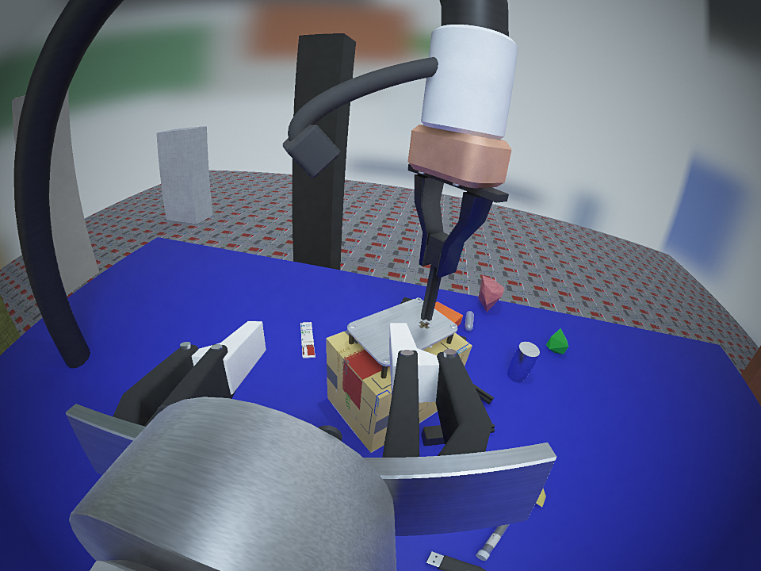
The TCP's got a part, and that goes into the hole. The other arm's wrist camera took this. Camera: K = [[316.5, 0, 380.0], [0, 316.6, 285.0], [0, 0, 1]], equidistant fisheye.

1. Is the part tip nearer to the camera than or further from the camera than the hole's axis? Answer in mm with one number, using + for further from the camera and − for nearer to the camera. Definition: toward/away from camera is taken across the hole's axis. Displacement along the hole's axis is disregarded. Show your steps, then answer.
Tip at (426, 317), hole at (424, 324)
Gap along the axis ≈ 8.3 mm
Pushed straight in, it lands at (424, 324)
Its miss has a component of 0.4 px further from the camera
Scale that way ≈ 0.64 px/mm
Offset = 0.4 / 0.64 = 0.6 mm
=> 0.6
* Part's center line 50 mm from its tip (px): (436, 271)
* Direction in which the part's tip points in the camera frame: [-0.10, 0.85, 0.52]
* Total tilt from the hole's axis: 0 deg
